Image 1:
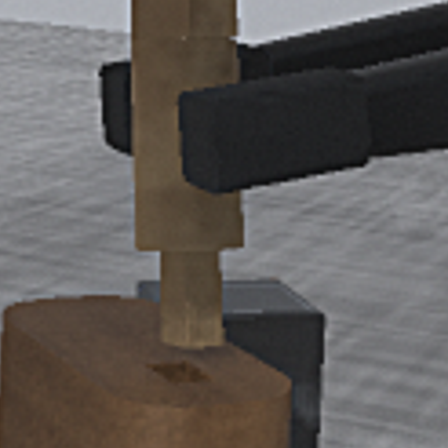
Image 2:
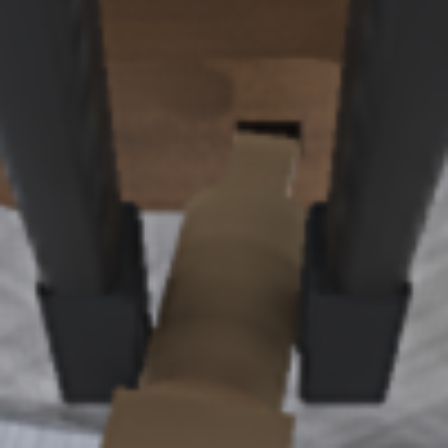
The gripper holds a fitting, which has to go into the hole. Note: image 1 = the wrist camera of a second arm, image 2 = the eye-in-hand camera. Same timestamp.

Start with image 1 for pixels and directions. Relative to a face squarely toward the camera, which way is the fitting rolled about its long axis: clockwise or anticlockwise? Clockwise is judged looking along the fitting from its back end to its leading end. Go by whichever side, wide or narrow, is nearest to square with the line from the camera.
Anticlockwise
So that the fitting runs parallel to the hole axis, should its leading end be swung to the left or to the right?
Left
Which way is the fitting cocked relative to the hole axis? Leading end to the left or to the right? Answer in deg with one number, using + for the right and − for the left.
5
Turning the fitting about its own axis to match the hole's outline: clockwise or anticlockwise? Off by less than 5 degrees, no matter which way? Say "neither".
neither
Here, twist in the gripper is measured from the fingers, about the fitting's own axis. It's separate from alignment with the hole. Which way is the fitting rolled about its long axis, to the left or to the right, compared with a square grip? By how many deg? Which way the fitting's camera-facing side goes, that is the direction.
0 degrees
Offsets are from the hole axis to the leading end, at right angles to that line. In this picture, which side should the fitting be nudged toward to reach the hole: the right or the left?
It should be nudged toward the left.
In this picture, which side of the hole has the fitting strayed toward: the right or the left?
It has strayed toward the right.
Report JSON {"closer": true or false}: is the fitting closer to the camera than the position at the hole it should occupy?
{"closer": false}
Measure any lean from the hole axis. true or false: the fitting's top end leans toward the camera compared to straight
false
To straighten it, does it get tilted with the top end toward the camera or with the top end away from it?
Top toward
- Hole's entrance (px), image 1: [180, 372]
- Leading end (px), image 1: [192, 344]
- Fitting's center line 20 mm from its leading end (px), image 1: [187, 165]
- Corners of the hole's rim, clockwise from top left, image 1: [147, 365], [186, 361], [214, 379], [174, 383]
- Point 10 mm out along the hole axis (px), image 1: [185, 283]
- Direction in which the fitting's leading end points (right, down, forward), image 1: [0.03, 0.98, -0.19]
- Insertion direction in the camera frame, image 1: [-0.06, 1.00, -0.04]
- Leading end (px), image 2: [266, 150]
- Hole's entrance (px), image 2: [267, 139]
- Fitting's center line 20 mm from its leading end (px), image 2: [233, 296]
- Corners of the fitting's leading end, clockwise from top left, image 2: [236, 130], [298, 138], [296, 169], [236, 161]
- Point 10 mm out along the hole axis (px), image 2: [269, 208]
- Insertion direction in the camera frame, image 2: [0.00, -0.81, 0.59]
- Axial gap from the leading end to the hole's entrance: 3.0 mm
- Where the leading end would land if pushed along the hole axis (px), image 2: [266, 130]
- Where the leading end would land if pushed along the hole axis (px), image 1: [191, 370]
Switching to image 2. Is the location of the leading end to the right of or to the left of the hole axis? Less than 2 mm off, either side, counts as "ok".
ok
